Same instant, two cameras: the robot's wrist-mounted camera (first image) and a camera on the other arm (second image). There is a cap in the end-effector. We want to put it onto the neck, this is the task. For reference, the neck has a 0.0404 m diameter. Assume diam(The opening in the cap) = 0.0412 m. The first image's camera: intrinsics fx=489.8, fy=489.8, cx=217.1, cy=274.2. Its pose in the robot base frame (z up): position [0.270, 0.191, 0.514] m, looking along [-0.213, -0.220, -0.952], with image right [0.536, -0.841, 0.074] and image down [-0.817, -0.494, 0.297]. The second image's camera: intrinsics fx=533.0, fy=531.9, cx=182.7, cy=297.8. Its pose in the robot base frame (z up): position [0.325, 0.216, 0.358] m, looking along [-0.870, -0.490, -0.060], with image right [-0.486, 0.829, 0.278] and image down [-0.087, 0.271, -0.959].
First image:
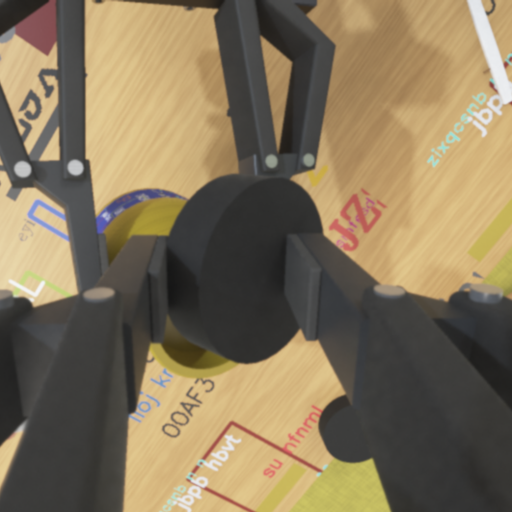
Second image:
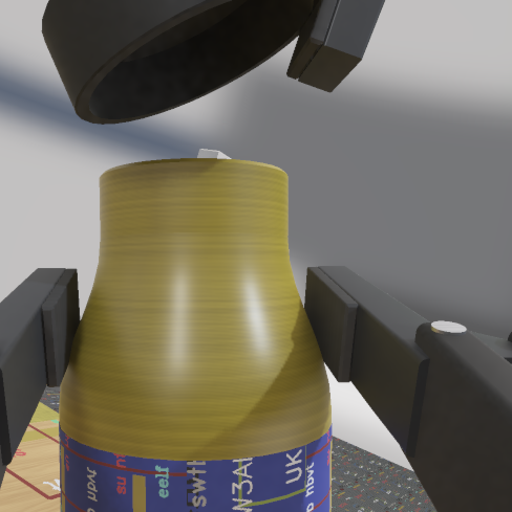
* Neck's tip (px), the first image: [210, 320]
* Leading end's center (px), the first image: [230, 263]
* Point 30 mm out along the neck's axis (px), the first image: [251, 365]
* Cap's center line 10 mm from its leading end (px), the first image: [259, 270]
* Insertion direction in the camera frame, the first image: [-0.35, -0.29, 0.89]
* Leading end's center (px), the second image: [199, 63]
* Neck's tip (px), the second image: [193, 176]
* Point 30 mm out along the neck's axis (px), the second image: [192, 34]
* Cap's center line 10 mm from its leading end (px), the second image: [176, 8]
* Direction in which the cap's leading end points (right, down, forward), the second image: [0.39, 0.91, 0.09]
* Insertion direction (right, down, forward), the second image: [0.01, 1.00, 0.06]
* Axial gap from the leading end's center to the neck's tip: 16 mm
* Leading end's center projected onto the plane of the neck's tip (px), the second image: [199, 154]
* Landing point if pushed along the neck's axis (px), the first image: [210, 248]

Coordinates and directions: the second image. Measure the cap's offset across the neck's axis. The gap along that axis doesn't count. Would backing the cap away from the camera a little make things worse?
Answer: No

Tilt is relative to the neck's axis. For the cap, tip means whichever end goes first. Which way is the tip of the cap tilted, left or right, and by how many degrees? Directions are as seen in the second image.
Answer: Right, 22.7 degrees

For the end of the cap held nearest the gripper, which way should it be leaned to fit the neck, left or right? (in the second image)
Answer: right

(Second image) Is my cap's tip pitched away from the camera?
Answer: Yes.

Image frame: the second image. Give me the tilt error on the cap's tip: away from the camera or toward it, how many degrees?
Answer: Away from the camera, 2.9°

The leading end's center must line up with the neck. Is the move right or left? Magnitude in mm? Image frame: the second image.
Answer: Left, 1 mm

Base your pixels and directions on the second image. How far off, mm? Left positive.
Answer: -1 mm

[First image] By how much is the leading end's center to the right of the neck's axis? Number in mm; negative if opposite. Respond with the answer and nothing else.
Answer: 0

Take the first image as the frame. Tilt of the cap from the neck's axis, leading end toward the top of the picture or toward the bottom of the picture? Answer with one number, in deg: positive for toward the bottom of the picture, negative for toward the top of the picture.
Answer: 1.2

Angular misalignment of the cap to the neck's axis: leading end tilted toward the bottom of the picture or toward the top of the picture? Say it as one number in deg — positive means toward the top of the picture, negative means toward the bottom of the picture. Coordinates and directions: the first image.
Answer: -1.2
